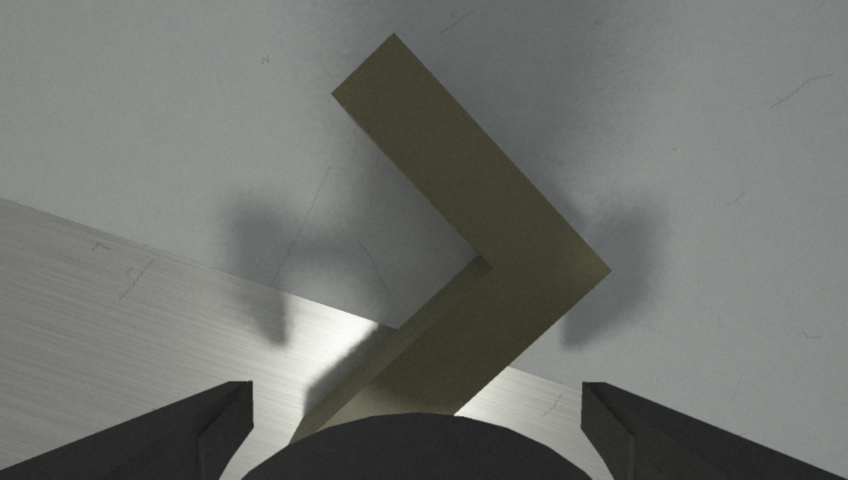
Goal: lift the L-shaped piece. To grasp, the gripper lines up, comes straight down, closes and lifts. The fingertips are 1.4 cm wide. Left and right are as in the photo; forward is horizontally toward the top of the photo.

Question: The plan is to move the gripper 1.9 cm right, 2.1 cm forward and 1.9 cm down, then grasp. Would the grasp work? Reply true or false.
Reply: true

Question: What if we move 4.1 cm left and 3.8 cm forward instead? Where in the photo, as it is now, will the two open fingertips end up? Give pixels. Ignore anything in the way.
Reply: [99, 269] and [436, 271]

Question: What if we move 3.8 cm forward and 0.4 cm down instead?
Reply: [255, 267] and [579, 269]

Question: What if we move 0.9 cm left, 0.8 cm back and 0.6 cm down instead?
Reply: [230, 422] and [542, 423]
